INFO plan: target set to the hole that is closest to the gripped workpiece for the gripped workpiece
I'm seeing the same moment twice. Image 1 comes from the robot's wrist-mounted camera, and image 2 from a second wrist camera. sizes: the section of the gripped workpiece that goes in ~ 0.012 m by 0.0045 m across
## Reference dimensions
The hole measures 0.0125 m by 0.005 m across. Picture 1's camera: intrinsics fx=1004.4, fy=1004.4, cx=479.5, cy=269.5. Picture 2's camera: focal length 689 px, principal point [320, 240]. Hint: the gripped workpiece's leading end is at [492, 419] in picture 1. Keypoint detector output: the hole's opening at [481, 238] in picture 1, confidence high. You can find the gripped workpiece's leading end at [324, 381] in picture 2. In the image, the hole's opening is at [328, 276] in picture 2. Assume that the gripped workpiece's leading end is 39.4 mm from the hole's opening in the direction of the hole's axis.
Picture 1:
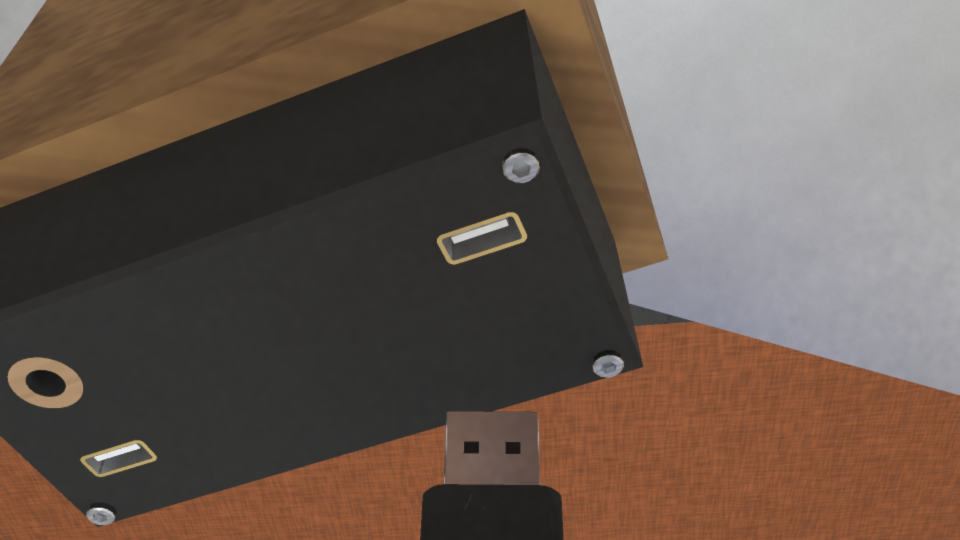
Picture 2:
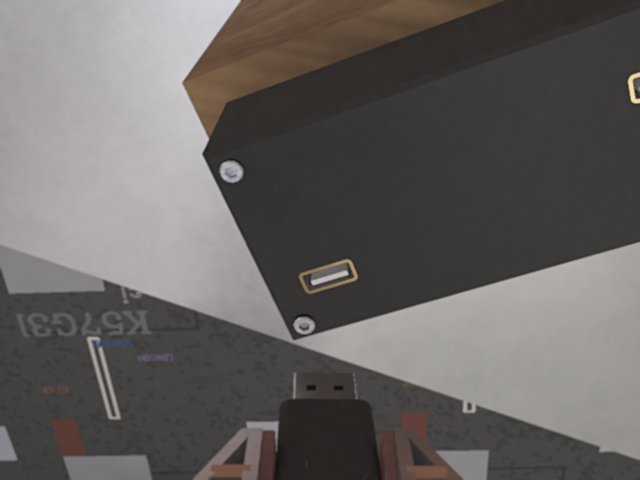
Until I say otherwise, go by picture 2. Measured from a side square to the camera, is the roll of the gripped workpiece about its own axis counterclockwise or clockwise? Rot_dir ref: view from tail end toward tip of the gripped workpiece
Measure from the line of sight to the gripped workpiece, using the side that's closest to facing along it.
clockwise

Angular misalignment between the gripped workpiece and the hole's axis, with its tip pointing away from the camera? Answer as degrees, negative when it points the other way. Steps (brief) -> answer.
Tip at [324, 381]
20 mm back along its center line: [326, 444]
If it were straight, that would be at [320, 457]
The difference has a component of 12.3 px closer to the camera
At about 4.11 px/mm, that's 12.3 / 4.11 = 3.0 mm
Its tail end leans asin(3.0 / 20) = 9° that way, so its tip points farther from the camera
Final answer: +9

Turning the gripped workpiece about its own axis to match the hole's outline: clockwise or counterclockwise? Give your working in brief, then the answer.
Across its tip, its midline runs from [294, 381] to [353, 381]
Matched to the hole, that would run from [296, 390] to [352, 372]
So it's rolled about 21° clockwise
Final answer: counterclockwise

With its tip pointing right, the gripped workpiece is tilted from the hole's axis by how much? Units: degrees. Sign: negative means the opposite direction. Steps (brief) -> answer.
Tip at [324, 381]
20 mm back along its center line: [326, 444]
If it were straight, that would be at [320, 457]
The difference has a component of 4.8 px right
At about 5.69 px/mm, that's 4.8 / 5.69 = 0.8 mm
Its tail end leans asin(0.8 / 20) = 2° that way, so its tip points left
Final answer: -2
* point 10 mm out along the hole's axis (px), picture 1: [484, 277]
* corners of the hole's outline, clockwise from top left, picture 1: [440, 239], [512, 215], [523, 237], [452, 261]
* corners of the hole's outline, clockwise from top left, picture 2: [301, 275], [348, 261], [354, 277], [308, 291]
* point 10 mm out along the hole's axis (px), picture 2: [327, 299]
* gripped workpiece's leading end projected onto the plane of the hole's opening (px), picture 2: [328, 276]
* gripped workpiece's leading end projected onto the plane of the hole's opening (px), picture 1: [481, 238]
